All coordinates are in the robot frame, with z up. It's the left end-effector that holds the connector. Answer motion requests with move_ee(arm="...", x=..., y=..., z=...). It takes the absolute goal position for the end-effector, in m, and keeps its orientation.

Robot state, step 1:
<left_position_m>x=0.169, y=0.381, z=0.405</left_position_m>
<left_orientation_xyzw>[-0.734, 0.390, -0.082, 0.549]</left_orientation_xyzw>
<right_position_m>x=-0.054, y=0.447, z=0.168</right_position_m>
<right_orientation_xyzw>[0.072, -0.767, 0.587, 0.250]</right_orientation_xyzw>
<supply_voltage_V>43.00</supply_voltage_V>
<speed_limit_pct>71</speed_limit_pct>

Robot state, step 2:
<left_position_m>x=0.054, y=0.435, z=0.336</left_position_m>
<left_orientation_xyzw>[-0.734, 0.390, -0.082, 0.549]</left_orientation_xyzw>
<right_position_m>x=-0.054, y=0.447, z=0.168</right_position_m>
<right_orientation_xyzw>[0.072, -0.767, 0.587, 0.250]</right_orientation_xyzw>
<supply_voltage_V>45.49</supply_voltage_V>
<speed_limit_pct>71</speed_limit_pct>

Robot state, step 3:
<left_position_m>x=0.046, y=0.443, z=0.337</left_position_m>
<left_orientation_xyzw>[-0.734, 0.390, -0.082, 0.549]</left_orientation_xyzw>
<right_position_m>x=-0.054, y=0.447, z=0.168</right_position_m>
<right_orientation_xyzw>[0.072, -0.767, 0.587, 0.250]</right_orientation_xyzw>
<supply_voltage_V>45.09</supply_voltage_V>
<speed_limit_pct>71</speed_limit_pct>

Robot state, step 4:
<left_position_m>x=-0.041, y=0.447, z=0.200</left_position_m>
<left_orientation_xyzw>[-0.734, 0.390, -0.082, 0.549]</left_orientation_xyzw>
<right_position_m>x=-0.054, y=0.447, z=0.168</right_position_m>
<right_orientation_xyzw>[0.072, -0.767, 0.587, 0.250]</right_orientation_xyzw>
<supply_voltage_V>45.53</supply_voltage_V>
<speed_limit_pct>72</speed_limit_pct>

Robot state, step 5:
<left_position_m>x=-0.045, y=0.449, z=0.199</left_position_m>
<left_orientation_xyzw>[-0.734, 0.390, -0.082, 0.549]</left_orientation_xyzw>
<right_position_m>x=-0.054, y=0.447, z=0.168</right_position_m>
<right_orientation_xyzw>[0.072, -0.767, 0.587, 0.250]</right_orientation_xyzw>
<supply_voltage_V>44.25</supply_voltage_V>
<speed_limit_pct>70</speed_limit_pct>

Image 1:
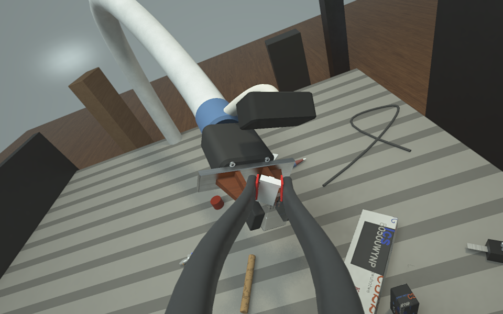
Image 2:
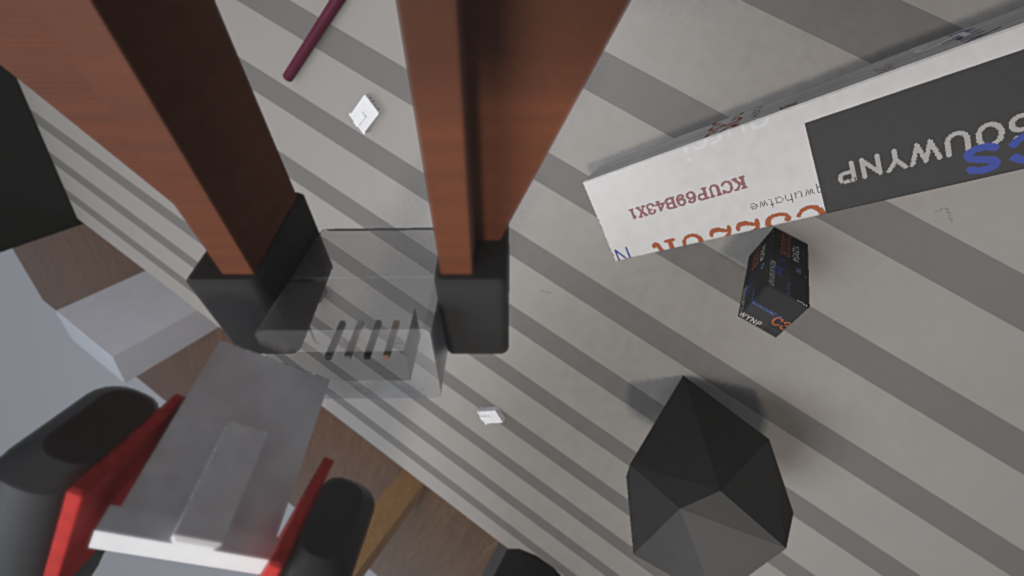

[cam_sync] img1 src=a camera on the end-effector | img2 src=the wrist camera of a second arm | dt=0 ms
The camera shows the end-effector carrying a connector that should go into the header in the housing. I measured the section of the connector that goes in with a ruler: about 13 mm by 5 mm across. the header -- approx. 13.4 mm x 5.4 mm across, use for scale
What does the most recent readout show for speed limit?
70%
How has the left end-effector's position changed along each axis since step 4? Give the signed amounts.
x=-0.004, y=0.002, z=-0.001
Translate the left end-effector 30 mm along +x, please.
move_ee(arm="left", x=-0.015, y=0.449, z=0.199)
